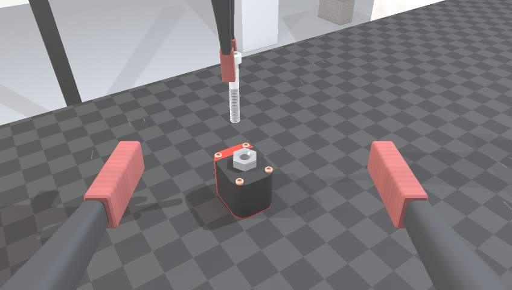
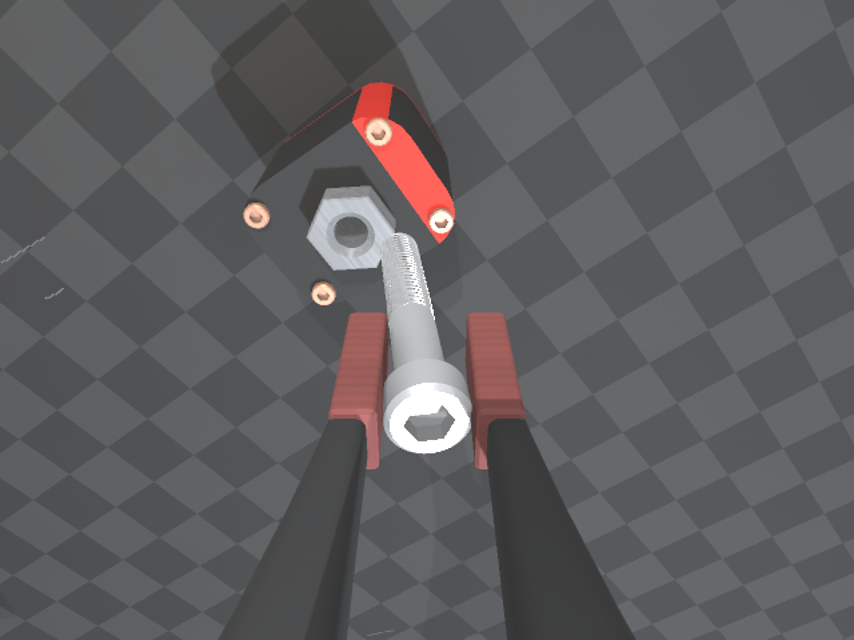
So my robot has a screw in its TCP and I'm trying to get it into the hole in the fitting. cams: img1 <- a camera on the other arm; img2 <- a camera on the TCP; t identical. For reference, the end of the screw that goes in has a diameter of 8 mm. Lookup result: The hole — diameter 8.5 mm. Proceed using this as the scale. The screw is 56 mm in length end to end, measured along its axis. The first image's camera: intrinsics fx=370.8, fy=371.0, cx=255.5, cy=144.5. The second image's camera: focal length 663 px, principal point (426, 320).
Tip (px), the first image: (235, 120)
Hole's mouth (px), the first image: (244, 155)
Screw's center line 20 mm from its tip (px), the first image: (234, 98)
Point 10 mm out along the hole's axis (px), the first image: (244, 145)
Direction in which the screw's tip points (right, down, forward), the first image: [0.00, 0.85, 0.52]
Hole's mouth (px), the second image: (350, 235)
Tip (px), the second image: (398, 249)
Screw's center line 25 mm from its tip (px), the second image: (409, 310)
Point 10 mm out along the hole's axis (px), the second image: (346, 252)
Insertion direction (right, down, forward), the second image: [-0.01, -0.52, 0.86]
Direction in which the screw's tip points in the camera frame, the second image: [-0.11, -0.51, 0.85]
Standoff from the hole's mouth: 25.8 mm
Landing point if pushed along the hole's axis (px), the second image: (401, 203)
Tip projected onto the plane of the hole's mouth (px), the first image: (236, 145)

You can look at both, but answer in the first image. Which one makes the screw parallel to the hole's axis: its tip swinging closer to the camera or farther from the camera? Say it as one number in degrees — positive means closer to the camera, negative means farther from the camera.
-6

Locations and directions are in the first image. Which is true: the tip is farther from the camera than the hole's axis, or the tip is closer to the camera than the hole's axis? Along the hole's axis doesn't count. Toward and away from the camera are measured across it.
Farther

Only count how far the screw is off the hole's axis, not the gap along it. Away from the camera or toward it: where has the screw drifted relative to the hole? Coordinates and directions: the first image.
Away from it

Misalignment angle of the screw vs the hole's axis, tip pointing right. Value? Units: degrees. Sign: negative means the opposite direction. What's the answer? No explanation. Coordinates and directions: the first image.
-1
